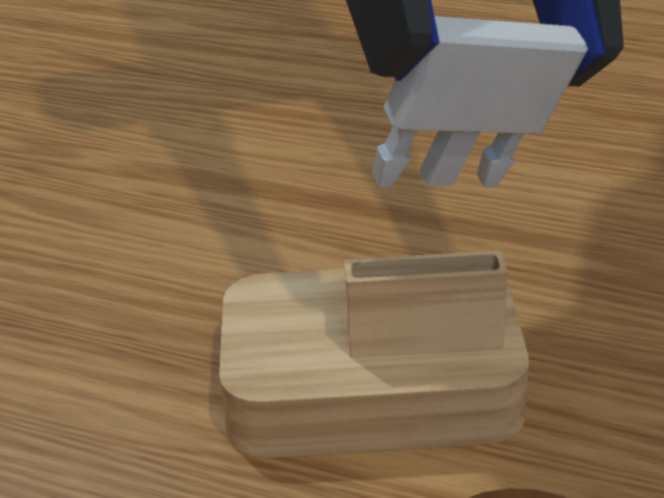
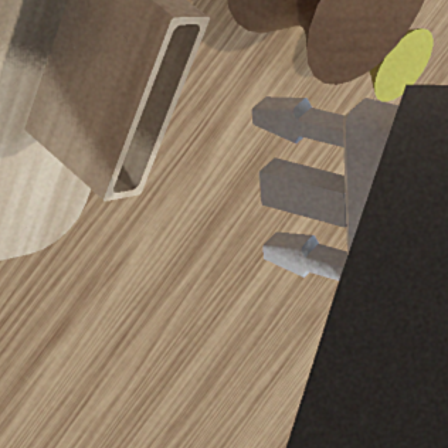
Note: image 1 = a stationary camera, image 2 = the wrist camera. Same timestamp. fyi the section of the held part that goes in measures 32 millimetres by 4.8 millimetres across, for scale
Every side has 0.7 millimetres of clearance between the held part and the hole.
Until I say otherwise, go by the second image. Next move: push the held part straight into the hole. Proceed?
No. Tilt the held part's back end 22° toward the bottom of the picture, pivoting on its leading end. Roll it 18° clockwise, as seen from its back end. Shift the held part 3 mm toward the bottom of the picture and 1 mm nearer to the camera. Then push it straight in.
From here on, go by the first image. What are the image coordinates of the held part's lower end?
[435, 179]
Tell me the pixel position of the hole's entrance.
[425, 266]
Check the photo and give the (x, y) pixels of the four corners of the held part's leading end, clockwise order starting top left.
[371, 171], [487, 172], [496, 188], [379, 187]
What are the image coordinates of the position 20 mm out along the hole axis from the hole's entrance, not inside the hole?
[425, 190]
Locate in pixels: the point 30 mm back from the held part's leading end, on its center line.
[489, 69]
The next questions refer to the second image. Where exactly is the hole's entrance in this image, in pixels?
[155, 110]
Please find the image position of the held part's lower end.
[265, 180]
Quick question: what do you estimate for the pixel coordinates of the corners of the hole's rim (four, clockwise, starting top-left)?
[175, 24], [202, 24], [137, 189], [111, 194]
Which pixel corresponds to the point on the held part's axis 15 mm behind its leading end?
[347, 202]
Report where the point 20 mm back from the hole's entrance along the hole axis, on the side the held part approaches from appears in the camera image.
[236, 177]
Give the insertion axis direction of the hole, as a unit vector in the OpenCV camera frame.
[-0.74, -0.58, 0.35]
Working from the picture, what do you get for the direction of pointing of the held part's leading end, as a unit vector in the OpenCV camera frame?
[-0.92, -0.24, 0.32]
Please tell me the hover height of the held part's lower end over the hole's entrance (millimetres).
24 mm
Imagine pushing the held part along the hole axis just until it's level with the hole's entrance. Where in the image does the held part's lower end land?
[168, 100]
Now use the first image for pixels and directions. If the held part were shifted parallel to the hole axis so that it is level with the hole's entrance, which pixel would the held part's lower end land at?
[434, 271]
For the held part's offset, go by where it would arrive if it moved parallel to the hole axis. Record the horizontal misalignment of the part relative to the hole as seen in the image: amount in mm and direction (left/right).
2 mm right
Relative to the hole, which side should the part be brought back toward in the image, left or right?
Left
